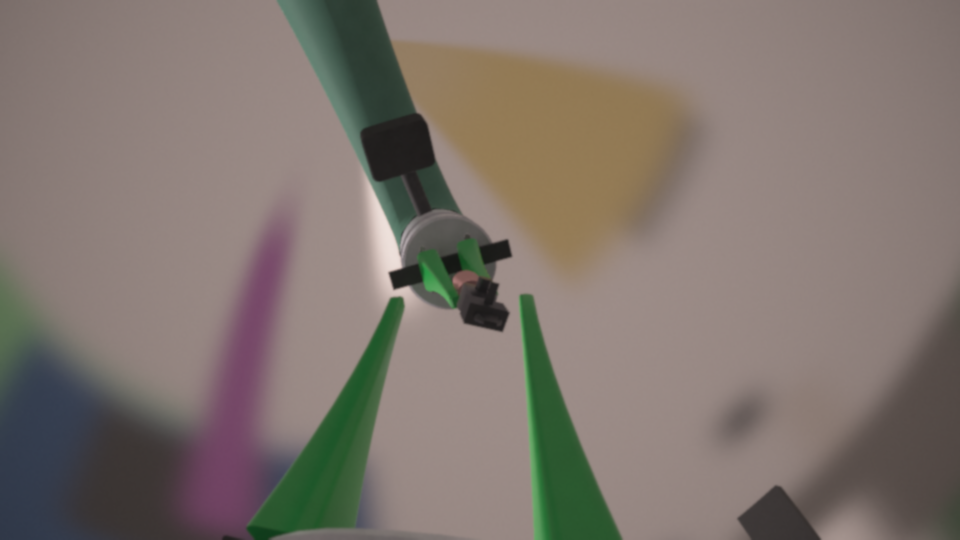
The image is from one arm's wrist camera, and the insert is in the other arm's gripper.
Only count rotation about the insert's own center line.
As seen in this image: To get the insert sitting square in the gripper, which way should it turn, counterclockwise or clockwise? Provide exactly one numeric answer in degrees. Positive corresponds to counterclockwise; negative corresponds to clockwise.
31
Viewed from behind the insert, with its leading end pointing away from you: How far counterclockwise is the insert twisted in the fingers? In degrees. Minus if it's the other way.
31
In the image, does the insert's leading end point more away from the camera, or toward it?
toward
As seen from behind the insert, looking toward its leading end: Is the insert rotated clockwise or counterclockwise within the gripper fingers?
counterclockwise
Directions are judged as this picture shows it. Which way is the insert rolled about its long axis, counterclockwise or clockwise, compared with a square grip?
clockwise
